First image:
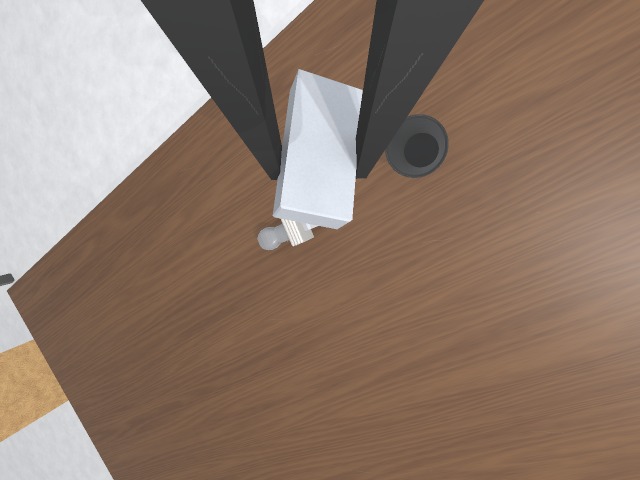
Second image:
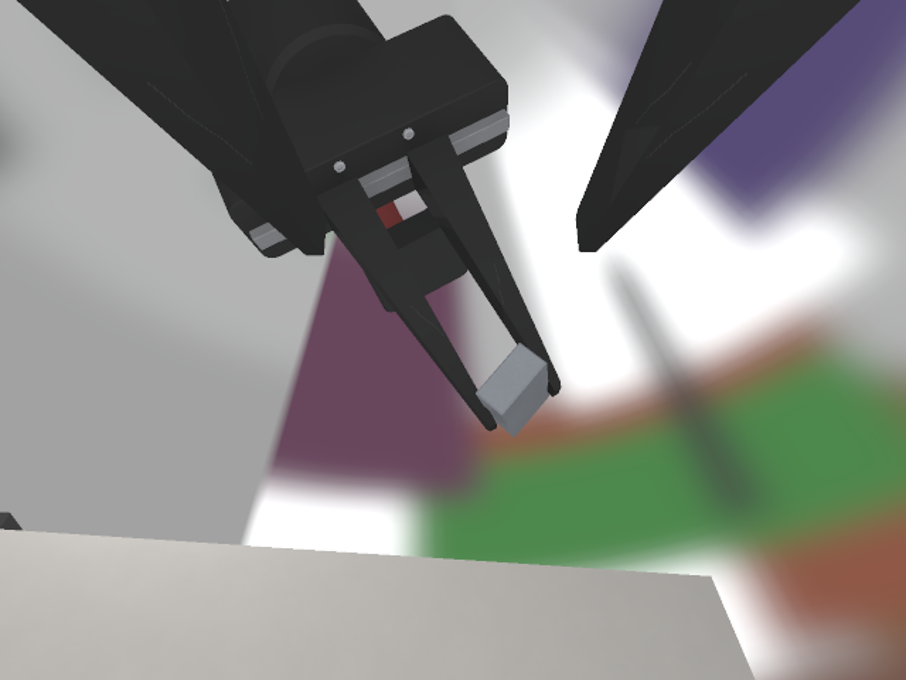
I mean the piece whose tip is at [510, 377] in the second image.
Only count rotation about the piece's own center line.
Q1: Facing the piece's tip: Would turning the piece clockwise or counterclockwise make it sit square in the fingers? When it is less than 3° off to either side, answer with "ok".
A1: clockwise
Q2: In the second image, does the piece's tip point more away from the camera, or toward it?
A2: toward
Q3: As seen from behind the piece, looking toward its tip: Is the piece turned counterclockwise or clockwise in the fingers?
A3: clockwise
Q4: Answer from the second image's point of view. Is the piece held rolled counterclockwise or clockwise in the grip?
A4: counterclockwise
